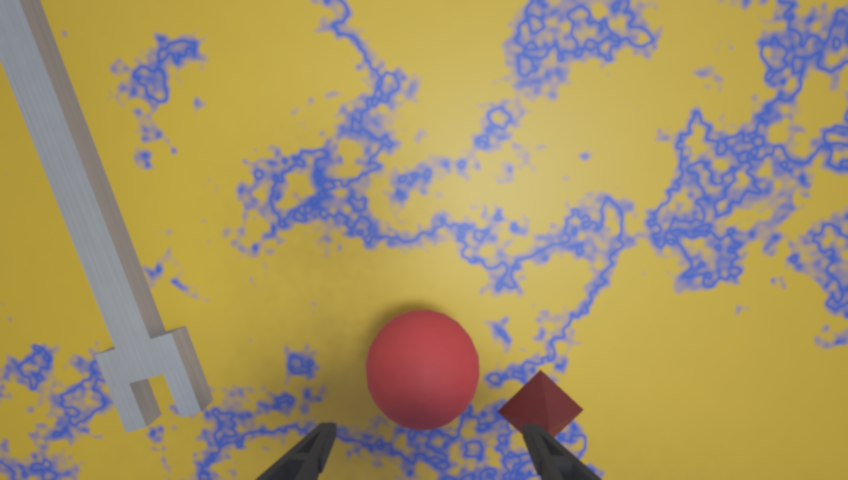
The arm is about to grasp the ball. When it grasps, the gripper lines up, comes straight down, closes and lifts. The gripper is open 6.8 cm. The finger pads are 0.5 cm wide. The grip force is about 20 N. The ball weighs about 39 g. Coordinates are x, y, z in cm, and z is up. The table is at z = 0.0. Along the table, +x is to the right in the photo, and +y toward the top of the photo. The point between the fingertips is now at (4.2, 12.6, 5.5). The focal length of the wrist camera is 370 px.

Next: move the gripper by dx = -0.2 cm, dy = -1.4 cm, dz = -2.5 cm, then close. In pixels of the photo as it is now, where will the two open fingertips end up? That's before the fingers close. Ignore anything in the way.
(347, 424) and (503, 425)

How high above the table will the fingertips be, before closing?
3.0 cm

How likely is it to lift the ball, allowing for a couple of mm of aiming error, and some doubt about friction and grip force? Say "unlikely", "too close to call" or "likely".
unlikely
